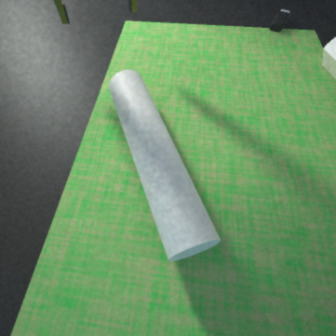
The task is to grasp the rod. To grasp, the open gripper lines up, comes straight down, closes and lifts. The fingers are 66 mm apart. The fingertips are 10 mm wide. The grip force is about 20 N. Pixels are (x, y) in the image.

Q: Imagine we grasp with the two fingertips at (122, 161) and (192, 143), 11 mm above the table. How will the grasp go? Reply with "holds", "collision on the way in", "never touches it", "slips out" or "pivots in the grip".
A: holds
